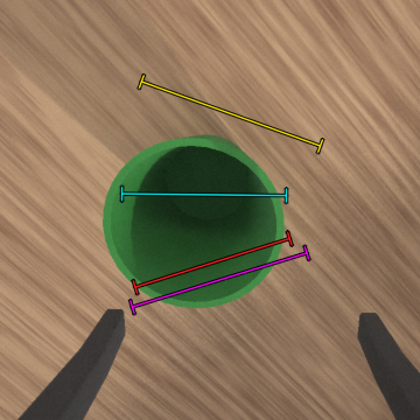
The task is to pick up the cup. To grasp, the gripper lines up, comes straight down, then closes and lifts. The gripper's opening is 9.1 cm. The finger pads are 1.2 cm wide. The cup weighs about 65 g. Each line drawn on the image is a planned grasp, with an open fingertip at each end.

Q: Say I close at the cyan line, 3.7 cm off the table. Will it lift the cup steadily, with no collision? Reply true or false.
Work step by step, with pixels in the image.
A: Open fingertips: (122, 193) and (286, 195)
Way in: clear.
The fingers overlap it by 4.7 cm from their tips.
Width at the pads: 7.6 cm
Once gripped, the pads press on it about 5° from head-on.
Weight: about 65 g
Center of mass: (202, 198), 0.1 cm horizontally from the middle of where it's gripped
The pads can hold that.
Answer: true
